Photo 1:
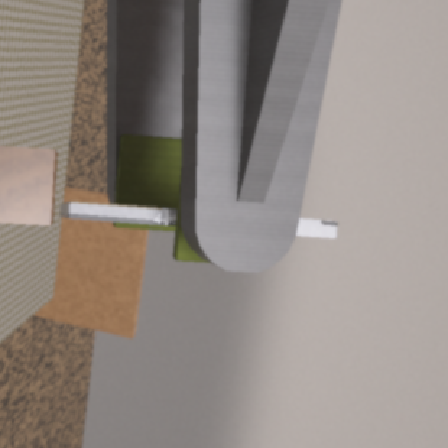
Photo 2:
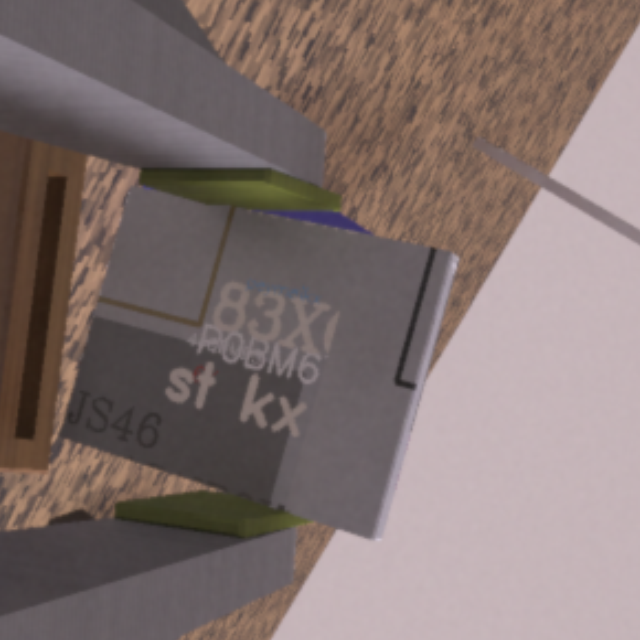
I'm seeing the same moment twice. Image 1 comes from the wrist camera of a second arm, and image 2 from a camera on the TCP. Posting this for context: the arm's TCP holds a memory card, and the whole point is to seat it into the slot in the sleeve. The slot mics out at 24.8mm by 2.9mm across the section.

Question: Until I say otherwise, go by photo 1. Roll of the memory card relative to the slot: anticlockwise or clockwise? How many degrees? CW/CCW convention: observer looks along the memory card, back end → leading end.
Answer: 2 degrees clockwise

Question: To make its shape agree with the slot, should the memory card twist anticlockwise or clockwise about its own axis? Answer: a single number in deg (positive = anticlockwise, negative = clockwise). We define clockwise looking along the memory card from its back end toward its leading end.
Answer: 2

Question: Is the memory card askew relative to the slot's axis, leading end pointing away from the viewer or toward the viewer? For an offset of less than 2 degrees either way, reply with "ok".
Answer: away

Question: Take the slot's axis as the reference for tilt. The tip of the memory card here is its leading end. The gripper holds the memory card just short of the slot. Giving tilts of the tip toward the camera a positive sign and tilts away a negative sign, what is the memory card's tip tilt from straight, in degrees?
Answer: -9°

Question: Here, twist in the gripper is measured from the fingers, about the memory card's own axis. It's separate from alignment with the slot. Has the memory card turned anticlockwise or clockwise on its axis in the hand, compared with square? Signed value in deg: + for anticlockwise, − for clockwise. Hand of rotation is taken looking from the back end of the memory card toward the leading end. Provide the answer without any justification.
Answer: -7

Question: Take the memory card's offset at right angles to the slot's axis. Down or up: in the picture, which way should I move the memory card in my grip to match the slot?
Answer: up
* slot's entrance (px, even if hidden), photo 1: [33, 186]
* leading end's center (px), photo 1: [63, 210]
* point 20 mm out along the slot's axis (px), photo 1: [174, 195]
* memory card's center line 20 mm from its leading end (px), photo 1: [211, 221]
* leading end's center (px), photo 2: [99, 312]
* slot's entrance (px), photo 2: [41, 305]
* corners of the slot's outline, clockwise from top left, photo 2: [48, 169], [67, 176], [34, 440], [14, 438]
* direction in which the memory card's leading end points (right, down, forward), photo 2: [-0.87, -0.23, 0.44]
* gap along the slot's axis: 4.4 mm
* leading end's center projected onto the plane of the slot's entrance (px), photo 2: [61, 310]
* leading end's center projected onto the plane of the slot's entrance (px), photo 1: [32, 208]

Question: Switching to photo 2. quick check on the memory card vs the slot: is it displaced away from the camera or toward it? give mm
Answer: away from the camera, 3.0 mm

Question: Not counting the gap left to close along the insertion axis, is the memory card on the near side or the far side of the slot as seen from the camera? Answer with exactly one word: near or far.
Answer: far
